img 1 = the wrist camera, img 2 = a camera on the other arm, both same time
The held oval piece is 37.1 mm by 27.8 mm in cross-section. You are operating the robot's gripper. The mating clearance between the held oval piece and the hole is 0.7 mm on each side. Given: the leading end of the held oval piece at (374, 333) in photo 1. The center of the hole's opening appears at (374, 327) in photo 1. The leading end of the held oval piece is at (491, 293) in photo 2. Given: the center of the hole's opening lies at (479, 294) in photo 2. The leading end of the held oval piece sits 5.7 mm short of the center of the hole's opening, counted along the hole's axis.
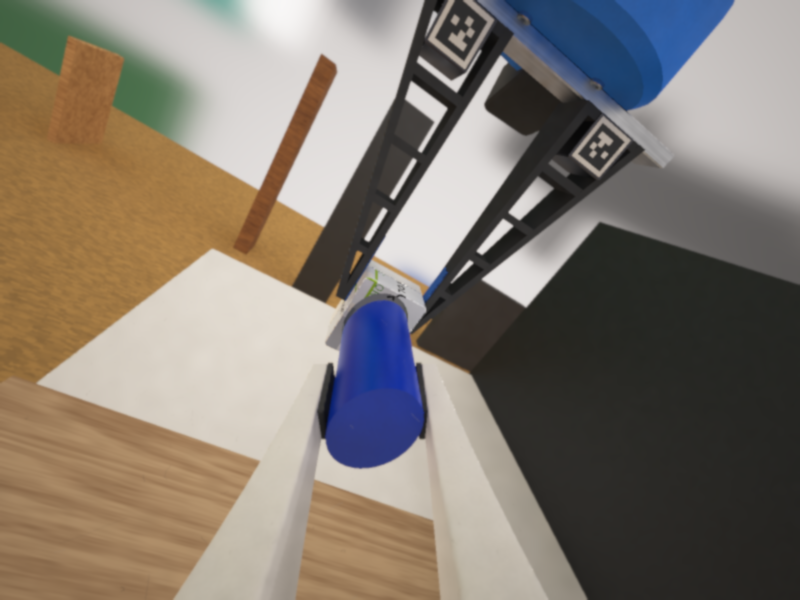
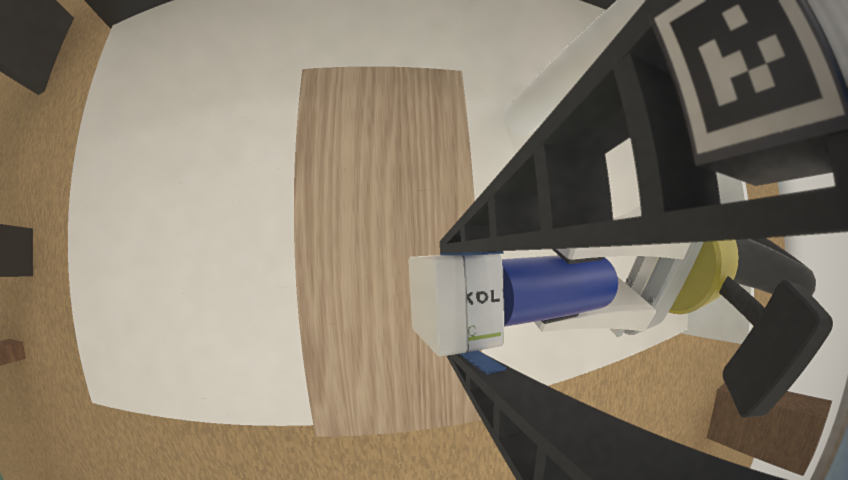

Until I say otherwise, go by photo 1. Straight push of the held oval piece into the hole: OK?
Yes. It's lined up and straight, so slide it straight in.
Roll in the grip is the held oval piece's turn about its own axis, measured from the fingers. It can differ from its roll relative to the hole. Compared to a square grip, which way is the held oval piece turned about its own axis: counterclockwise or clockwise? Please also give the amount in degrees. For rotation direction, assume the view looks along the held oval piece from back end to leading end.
31° clockwise
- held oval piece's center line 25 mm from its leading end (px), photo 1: (374, 368)
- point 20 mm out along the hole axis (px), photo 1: (374, 352)
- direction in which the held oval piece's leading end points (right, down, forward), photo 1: [-0.03, -0.45, 0.89]
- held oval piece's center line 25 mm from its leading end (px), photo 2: (542, 287)
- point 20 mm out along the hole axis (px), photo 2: (521, 289)
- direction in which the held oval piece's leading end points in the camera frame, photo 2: [-0.97, 0.03, -0.23]
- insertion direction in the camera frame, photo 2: [-0.97, 0.04, -0.24]
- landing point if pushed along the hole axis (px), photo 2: (479, 295)
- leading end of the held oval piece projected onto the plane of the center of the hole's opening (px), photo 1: (374, 327)
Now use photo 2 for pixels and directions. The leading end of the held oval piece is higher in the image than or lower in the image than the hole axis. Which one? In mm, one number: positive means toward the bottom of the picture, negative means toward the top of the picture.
0
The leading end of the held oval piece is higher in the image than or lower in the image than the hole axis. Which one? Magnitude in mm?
0 mm
